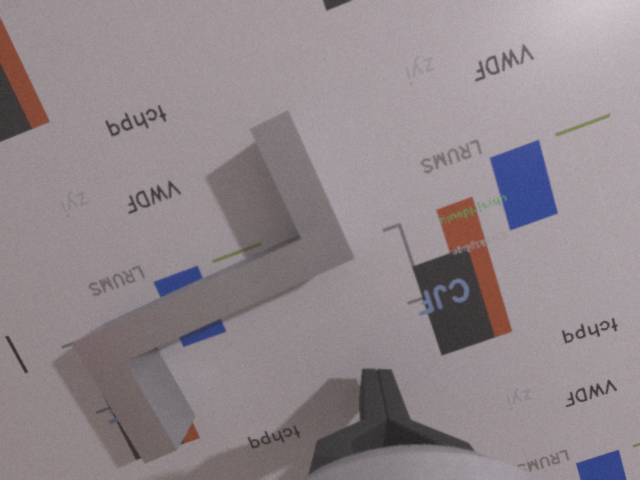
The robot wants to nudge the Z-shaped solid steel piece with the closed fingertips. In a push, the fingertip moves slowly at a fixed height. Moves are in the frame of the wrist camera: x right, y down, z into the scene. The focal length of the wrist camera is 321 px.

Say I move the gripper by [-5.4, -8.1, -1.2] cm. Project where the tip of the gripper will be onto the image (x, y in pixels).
[238, 185]

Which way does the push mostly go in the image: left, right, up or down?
up

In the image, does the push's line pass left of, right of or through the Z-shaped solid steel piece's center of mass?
Right of it

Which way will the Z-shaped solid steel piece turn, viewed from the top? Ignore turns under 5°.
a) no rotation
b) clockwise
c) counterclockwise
c
